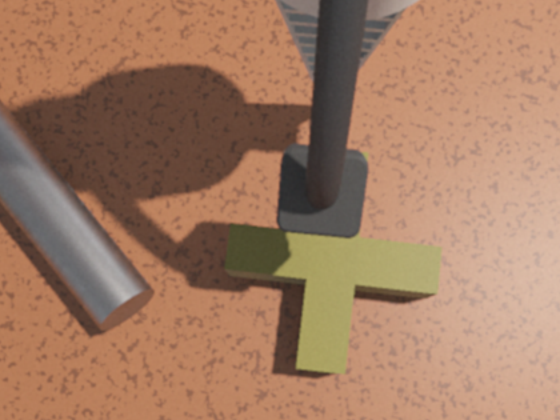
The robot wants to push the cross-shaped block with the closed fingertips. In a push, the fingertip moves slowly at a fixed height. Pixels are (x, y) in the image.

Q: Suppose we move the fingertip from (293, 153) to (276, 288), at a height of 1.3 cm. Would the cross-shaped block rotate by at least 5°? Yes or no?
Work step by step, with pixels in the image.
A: In the image, it goes mostly down.
The center of mass is at (331, 261).
The push's line passes left of the center of mass.
Pushing down, left of the center of mass, turns it counterclockwise.
Answer: Yes
